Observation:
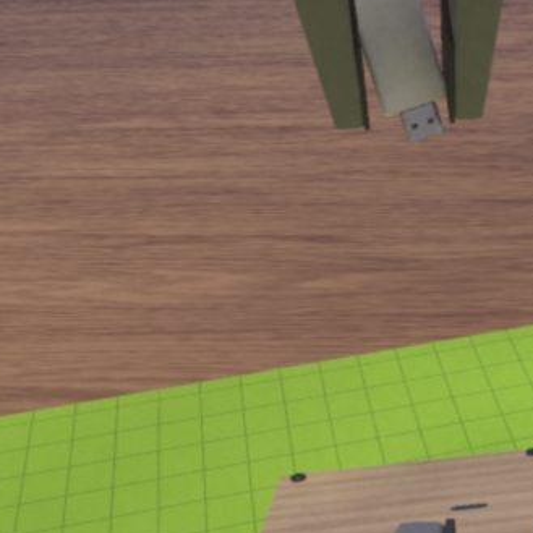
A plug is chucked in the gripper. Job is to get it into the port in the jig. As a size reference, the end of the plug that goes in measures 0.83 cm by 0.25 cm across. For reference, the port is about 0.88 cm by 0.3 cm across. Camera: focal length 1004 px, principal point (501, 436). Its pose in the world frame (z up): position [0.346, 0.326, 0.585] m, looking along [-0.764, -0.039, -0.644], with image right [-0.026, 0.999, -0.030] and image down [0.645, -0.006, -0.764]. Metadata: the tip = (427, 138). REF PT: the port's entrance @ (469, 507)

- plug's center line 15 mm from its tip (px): (404, 69)
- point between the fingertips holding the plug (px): (406, 98)
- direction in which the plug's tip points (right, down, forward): [0.30, 0.91, 0.29]
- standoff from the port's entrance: 86 mm
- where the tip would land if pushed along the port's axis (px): (463, 508)

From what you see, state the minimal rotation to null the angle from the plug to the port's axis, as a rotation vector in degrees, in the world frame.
[-11, -2, -5]

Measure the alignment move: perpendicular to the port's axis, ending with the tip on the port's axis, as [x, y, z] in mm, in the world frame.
[-0.5, 1.4, -0.1]

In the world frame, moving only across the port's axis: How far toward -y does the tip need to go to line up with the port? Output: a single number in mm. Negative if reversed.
-1

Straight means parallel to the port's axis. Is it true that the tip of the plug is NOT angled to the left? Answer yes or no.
yes

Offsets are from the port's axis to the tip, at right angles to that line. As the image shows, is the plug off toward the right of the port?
No

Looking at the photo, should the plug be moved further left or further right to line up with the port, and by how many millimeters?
Further right, 1 mm
